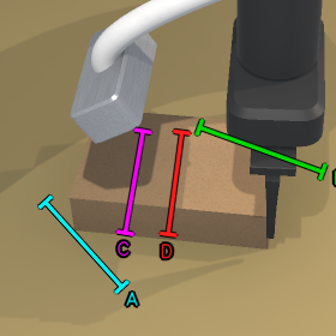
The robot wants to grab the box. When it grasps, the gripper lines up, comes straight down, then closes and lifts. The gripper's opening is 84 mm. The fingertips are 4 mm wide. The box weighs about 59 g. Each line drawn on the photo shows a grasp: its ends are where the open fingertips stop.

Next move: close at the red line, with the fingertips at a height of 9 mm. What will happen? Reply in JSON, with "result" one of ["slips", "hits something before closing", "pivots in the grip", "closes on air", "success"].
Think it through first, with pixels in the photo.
Open fingertips: (168, 234) and (181, 132)
Way in: clear.
The fingers overlap it by 19 mm from their tips.
Width at the pads: 75 mm
Once gripped, the pads press on it head-on.
Weight: about 59 g
Center of mass: (179, 176), 3 mm horizontally from the middle of where it's gripped
The pads can hold that.
Answer: {"result": "success"}
